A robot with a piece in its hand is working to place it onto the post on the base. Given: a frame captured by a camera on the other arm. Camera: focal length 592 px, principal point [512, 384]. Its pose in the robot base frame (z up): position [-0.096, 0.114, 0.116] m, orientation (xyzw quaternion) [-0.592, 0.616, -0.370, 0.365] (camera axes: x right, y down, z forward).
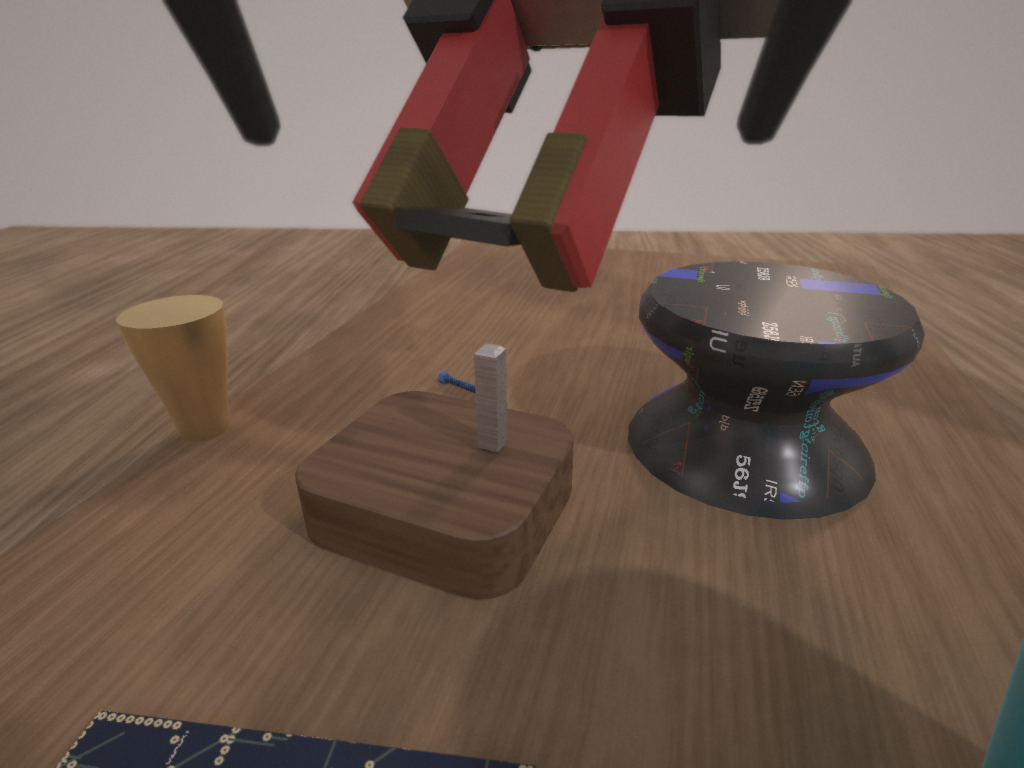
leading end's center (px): [482, 234]
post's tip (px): [489, 347]
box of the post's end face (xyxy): [479, 343, 500, 351]
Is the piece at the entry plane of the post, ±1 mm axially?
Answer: no
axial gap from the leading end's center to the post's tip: 30.5 mm
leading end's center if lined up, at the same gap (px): [486, 232]
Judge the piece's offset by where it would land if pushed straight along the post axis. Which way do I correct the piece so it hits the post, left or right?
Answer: right
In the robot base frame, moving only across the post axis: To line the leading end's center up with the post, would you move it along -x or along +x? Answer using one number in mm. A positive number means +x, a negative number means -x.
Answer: 2.3
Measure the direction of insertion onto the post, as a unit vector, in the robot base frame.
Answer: [0.00, 0.00, -1.00]
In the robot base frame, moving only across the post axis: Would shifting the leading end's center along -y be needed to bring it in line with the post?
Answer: yes
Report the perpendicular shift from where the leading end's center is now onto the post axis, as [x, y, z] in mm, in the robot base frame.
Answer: [2.3, -1.0, 0.0]
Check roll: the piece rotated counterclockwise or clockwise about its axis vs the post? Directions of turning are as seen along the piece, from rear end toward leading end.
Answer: clockwise
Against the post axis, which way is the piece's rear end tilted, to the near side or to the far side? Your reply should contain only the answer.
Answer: far side
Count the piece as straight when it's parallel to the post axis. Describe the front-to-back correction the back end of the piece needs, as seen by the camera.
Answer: Leaning toward the camera
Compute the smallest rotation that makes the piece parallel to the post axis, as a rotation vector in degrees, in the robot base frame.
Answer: [-6, -8, 0]
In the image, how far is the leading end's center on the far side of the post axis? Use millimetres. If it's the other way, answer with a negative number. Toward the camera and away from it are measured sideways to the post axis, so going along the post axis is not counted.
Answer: -2.3
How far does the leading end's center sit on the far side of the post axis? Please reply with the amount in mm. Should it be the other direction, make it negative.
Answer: -2.3
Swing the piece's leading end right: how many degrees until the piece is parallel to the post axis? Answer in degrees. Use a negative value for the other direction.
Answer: 6.5
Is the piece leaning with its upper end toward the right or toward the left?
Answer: Its upper end is leaning toward the right.
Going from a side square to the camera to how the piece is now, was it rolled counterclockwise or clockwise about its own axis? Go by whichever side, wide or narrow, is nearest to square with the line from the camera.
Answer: clockwise
